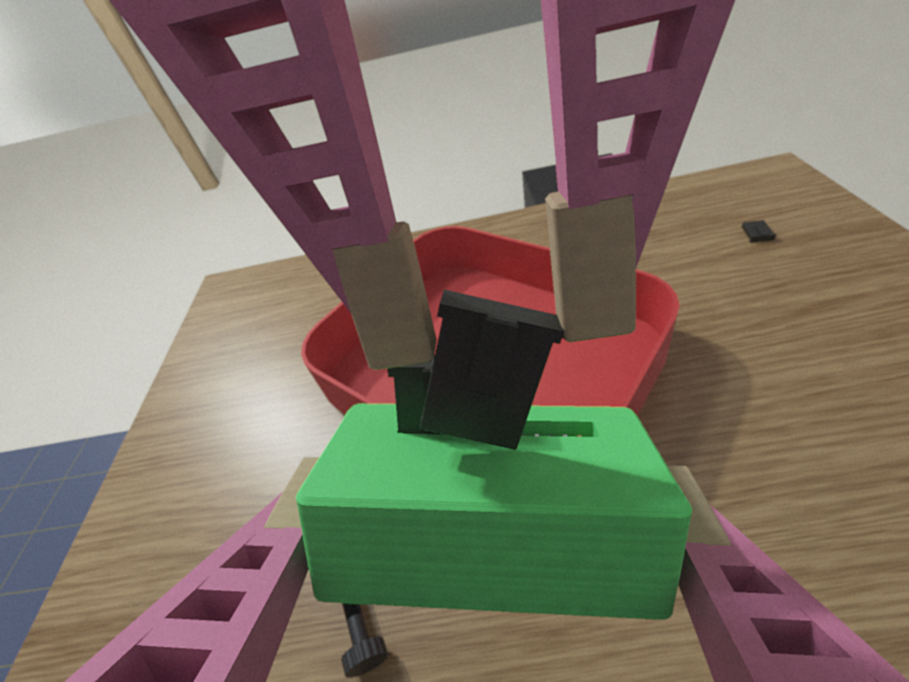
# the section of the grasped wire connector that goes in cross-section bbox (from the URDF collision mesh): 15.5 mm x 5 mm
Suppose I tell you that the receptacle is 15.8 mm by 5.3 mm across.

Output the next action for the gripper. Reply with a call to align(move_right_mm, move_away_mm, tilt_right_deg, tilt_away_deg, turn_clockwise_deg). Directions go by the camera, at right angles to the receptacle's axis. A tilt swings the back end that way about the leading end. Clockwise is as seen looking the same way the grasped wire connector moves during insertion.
align(13.8, 9.3, -14, 6, 0)

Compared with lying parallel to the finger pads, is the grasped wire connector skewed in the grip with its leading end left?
yes

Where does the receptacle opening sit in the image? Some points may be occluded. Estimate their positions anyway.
x=551, y=428

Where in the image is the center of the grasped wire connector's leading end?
x=468, y=430

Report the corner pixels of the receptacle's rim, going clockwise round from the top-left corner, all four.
x=506, y=420, x=593, y=421, x=600, y=437, x=507, y=435

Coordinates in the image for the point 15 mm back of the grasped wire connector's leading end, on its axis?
x=491, y=349

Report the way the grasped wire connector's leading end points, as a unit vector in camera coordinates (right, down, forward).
[-0.20, 0.87, 0.45]

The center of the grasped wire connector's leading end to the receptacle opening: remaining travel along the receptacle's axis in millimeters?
4 mm

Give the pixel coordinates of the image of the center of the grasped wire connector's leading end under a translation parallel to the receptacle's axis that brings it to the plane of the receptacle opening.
x=469, y=454
